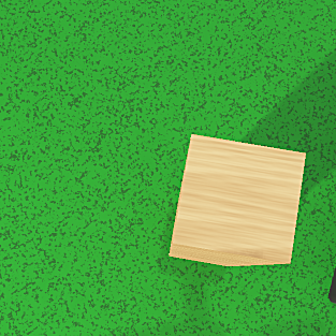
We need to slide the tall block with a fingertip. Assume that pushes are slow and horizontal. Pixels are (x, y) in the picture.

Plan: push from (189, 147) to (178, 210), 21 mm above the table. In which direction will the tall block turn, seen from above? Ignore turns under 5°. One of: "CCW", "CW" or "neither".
CCW
